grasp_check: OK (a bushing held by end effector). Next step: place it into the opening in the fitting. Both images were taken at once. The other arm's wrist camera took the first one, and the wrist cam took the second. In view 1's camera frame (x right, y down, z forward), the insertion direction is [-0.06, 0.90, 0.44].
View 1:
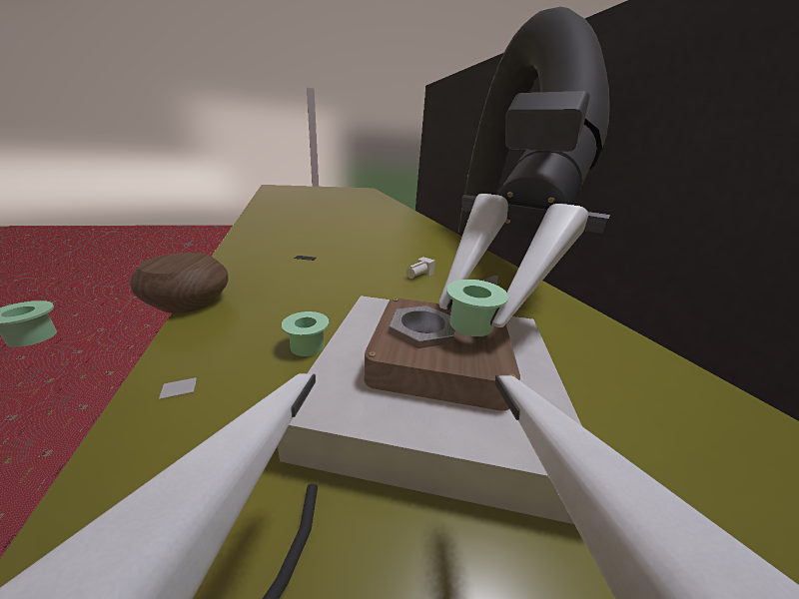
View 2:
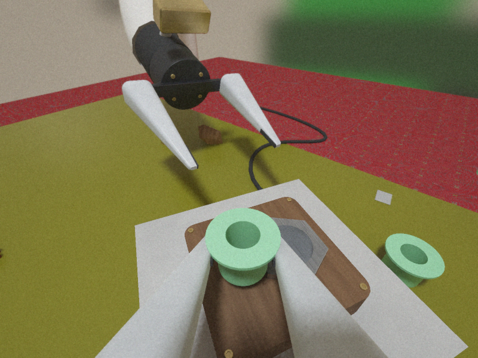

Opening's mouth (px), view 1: (423, 321)
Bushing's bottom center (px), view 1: (471, 324)
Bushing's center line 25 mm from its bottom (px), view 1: (476, 293)
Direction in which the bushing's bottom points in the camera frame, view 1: [-0.05, 0.89, 0.46]
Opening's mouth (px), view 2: (288, 243)
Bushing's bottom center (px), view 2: (242, 262)
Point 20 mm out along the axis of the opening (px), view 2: (292, 224)
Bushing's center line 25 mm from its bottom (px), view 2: (242, 235)
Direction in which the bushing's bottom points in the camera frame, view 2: [0.01, 0.80, 0.60]
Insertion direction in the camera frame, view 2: [0.01, 0.78, 0.62]
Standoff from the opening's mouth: 2.0 mm
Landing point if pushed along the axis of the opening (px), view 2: (242, 263)
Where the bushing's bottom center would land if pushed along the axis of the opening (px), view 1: (470, 326)

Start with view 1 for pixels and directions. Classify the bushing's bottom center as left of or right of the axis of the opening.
Right
